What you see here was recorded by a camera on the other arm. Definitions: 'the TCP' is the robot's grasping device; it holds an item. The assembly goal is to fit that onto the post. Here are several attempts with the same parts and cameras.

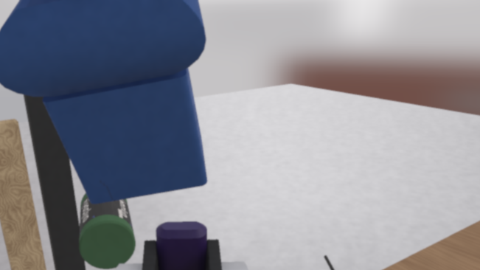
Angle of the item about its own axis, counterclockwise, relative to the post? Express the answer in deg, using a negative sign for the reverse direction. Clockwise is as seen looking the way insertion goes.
+2
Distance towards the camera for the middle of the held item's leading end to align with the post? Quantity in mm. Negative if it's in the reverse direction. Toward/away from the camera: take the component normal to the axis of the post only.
-3.1
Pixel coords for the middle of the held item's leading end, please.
(149, 169)
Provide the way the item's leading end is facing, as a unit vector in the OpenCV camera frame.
[0.16, 0.71, 0.68]
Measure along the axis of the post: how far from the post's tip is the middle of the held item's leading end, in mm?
13.4 mm

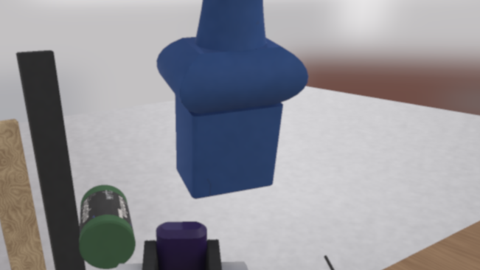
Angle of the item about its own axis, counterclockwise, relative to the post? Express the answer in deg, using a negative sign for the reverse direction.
+16
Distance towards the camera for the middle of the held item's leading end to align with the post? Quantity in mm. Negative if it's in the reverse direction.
+13.9
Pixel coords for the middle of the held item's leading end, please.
(223, 177)
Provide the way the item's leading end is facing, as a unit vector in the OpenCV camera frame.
[-0.01, 0.82, 0.57]
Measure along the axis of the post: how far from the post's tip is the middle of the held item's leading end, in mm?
0.4 mm

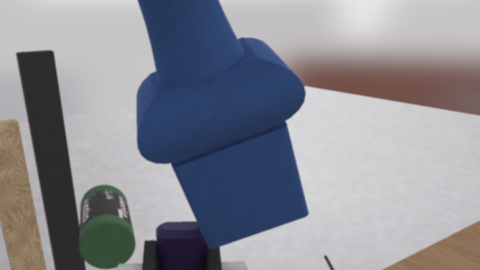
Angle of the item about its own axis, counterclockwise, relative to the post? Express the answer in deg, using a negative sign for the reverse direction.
+5
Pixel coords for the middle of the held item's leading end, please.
(251, 211)
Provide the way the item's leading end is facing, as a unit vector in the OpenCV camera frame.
[0.33, 0.76, 0.57]
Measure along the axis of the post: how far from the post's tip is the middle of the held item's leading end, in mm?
3.6 mm

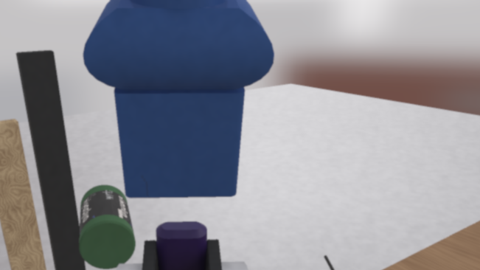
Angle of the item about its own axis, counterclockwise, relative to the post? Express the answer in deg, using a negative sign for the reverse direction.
0
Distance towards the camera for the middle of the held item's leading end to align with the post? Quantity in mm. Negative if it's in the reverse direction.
0.0
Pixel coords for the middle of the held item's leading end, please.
(180, 176)
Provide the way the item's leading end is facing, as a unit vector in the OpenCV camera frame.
[-0.01, 0.80, 0.60]
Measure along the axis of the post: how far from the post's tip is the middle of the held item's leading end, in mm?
9.9 mm

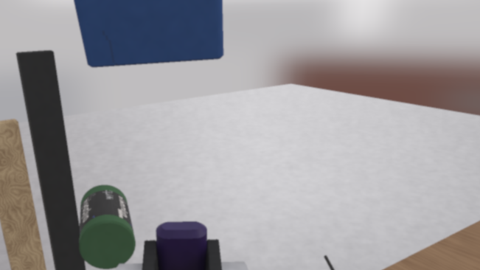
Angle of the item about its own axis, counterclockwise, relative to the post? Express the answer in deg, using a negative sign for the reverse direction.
-1
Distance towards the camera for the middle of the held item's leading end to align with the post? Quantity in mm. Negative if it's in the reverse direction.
+0.4
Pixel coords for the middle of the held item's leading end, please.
(157, 48)
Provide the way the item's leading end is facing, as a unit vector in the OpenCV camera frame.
[0.06, 0.80, 0.60]
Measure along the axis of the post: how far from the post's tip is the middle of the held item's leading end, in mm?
29.2 mm

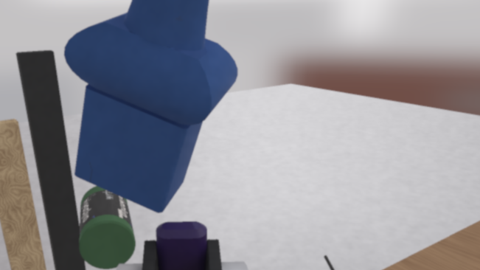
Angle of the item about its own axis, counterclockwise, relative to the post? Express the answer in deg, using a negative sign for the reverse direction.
-21
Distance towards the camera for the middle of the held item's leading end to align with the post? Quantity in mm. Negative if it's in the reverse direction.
+7.1
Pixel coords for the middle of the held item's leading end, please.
(131, 178)
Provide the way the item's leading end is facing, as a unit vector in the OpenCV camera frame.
[-0.27, 0.76, 0.59]
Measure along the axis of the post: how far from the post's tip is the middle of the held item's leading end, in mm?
5.1 mm

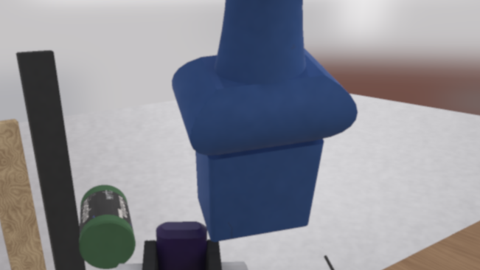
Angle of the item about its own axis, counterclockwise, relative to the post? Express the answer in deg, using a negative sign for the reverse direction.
+9
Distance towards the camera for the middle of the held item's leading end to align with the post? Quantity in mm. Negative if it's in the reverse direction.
+1.8
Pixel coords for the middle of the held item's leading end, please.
(250, 210)
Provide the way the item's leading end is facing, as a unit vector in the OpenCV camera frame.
[0.04, 0.75, 0.66]
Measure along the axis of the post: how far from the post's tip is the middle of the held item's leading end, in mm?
2.5 mm

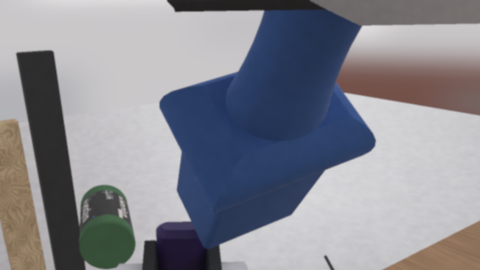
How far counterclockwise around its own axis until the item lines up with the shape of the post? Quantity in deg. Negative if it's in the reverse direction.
-24
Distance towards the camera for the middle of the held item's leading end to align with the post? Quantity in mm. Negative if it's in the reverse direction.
+0.4
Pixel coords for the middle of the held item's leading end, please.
(234, 201)
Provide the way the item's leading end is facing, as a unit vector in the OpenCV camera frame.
[-0.10, 0.44, 0.89]
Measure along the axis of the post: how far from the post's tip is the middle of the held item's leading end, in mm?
5.1 mm
